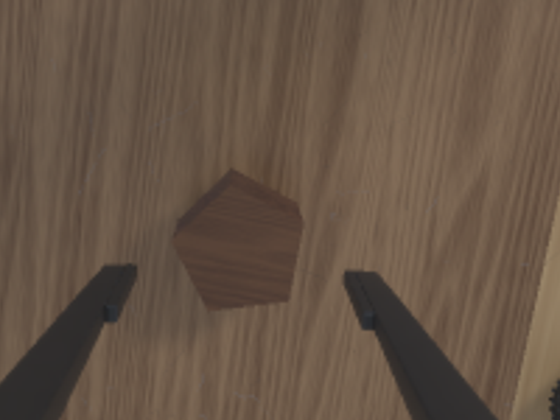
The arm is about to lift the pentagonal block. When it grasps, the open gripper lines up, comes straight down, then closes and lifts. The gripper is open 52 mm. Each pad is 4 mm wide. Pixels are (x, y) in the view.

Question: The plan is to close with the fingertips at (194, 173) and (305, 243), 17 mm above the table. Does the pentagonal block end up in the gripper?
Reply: Yes.
